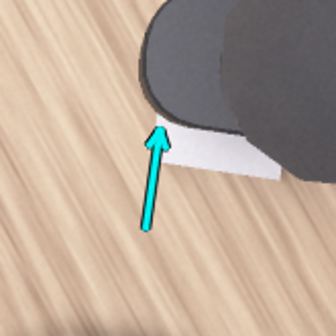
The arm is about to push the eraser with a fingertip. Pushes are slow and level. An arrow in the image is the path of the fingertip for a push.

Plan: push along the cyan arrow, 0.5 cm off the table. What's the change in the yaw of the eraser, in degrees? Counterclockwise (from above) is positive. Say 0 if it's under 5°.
-34
